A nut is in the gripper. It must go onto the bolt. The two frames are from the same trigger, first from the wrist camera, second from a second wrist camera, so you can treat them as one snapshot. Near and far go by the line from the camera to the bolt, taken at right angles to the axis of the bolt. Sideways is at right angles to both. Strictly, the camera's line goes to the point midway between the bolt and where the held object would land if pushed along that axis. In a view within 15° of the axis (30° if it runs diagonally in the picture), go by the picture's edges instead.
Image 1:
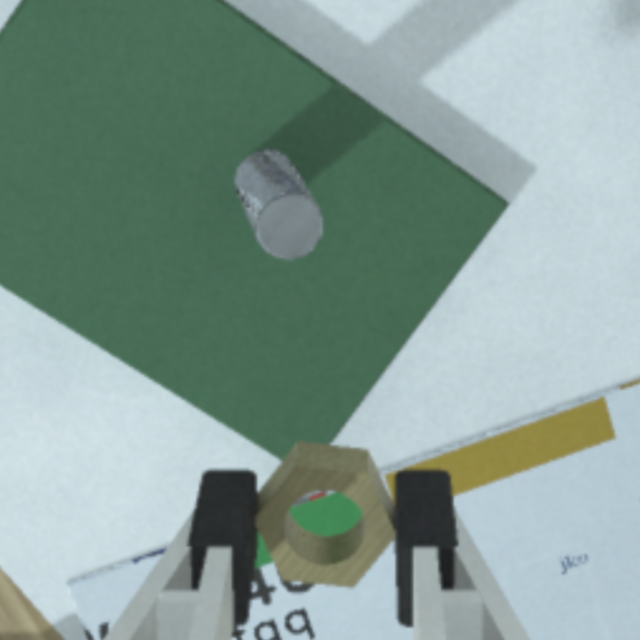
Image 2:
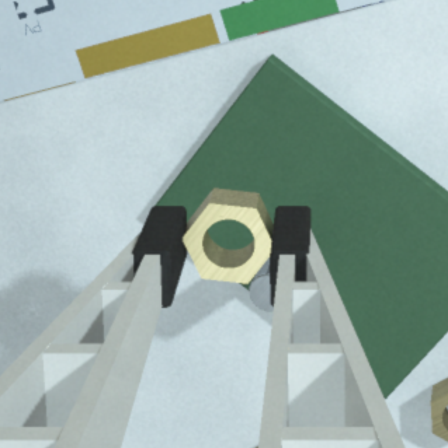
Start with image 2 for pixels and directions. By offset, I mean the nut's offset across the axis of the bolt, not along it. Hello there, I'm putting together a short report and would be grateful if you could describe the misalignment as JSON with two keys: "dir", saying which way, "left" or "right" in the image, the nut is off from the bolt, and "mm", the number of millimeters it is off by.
{"dir": "left", "mm": 11}
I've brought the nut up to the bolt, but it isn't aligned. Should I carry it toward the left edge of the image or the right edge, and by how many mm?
The right edge, 11 mm
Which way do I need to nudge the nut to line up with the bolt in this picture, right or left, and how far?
Right, 11 mm
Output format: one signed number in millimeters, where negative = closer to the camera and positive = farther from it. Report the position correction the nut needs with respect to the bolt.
21
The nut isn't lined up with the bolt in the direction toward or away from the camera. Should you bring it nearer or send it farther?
Farther
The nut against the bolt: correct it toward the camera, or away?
away
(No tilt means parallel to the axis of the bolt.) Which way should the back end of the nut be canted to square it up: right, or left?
It should be canted left.
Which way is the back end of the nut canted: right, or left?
It's canted right.
